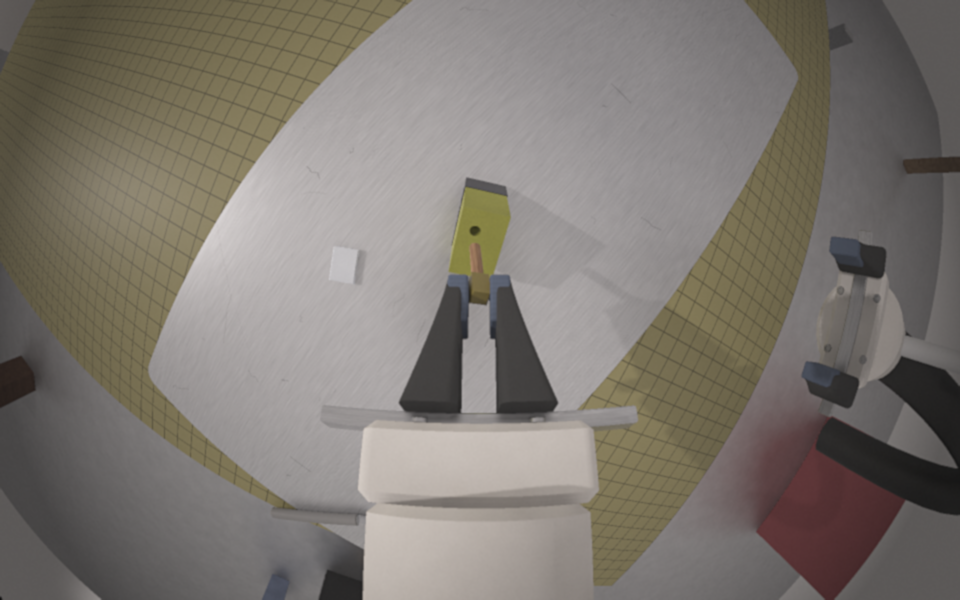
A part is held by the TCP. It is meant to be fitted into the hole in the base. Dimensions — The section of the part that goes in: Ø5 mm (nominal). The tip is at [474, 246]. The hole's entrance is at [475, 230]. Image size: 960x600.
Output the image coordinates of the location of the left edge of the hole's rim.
[469, 230]

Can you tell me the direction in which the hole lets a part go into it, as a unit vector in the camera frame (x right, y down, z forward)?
[0.00, -0.57, 0.82]

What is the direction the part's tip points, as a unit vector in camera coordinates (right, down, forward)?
[-0.07, -0.64, 0.77]

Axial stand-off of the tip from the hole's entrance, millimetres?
9.0 mm

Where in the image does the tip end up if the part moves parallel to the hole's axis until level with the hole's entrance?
[475, 238]

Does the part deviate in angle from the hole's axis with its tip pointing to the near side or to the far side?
near side

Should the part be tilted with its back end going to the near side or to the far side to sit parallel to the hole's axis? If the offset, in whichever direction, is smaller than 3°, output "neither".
near side

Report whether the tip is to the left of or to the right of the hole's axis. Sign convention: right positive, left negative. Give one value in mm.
0.2

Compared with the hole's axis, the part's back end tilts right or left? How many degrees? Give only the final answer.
right, 4°

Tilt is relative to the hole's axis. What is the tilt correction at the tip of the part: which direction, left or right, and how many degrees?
Right, 4°

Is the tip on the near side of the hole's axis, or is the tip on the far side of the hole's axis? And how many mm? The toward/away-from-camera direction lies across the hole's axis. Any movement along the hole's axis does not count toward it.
far side, 3.7 mm

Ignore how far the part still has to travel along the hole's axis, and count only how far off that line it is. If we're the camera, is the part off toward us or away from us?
away from us
